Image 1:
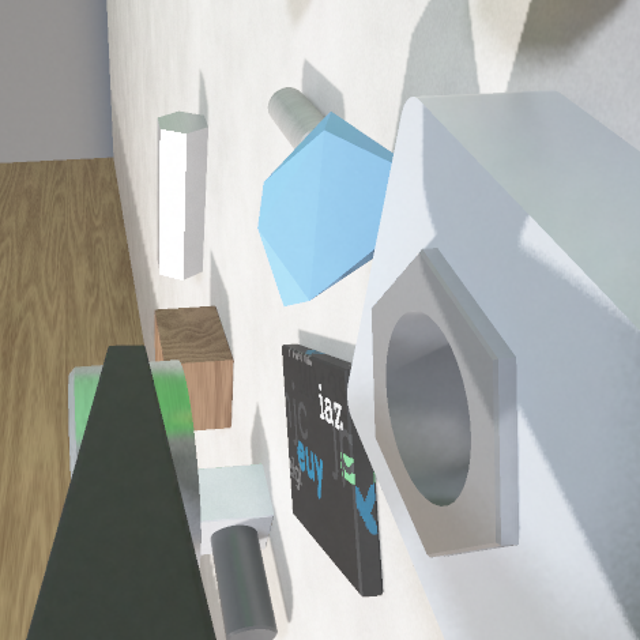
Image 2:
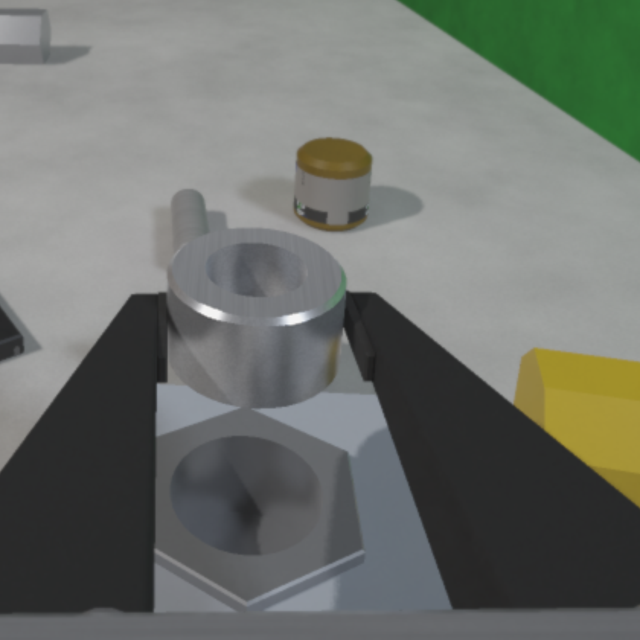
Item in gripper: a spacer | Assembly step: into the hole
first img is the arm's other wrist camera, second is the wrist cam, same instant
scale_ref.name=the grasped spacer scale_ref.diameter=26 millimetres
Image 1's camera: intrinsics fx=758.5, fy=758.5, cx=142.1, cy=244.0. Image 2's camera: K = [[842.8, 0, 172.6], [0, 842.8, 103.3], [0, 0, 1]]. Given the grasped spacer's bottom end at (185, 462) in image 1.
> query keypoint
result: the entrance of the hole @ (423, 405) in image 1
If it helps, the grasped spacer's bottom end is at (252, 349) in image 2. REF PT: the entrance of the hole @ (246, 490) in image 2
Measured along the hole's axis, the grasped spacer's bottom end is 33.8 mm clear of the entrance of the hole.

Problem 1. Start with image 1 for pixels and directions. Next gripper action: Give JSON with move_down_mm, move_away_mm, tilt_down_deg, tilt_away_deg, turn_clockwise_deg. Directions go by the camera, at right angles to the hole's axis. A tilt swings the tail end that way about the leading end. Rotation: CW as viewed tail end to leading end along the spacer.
{"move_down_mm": -4.9, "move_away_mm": 4.2, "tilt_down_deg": 0, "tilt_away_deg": 0, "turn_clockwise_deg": 0}
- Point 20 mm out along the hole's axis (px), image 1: (280, 416)
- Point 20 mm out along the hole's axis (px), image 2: (249, 395)
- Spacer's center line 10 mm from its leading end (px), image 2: (255, 292)
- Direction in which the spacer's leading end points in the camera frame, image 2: [0.00, 0.94, 0.35]
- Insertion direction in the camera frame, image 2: [0.00, 0.94, 0.35]
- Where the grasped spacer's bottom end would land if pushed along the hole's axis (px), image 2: (246, 520)
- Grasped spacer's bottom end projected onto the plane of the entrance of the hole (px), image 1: (442, 442)

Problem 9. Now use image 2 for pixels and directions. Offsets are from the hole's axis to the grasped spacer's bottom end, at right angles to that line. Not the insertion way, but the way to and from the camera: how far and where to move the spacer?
6.4 mm farther from the camera

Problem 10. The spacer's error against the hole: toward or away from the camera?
Toward
